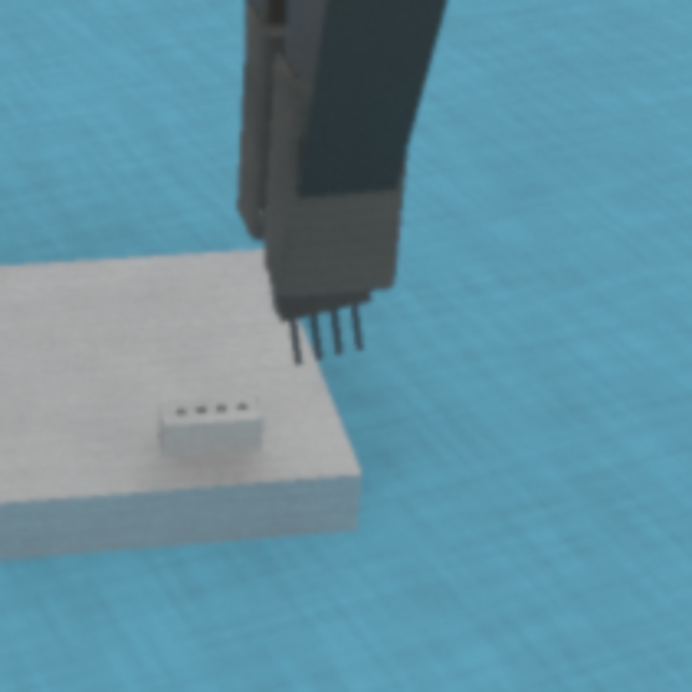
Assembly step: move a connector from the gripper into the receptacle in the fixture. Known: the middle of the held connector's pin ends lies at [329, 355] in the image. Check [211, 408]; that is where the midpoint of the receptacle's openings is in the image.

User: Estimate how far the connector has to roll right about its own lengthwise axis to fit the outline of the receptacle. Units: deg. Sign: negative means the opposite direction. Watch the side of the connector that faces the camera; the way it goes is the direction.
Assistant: -3
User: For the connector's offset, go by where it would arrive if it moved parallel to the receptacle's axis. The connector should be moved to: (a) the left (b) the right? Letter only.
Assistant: a
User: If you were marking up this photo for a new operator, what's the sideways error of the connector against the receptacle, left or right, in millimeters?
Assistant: Right, 13.8 mm
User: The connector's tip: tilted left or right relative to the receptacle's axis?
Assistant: right
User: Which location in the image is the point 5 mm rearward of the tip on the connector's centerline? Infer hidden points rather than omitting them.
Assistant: [324, 319]
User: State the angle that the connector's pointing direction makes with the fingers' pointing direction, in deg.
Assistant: 11°
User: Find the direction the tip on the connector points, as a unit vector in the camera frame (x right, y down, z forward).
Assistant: [0.16, 0.87, 0.47]
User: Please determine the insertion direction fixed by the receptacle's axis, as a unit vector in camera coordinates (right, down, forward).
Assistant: [-0.01, 0.84, 0.54]
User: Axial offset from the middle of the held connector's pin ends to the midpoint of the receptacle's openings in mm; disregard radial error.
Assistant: 8.3 mm
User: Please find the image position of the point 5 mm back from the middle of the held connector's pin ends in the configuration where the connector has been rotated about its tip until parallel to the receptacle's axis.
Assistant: [332, 320]
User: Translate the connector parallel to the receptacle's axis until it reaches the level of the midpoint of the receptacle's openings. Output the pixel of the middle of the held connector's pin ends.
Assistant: [324, 412]
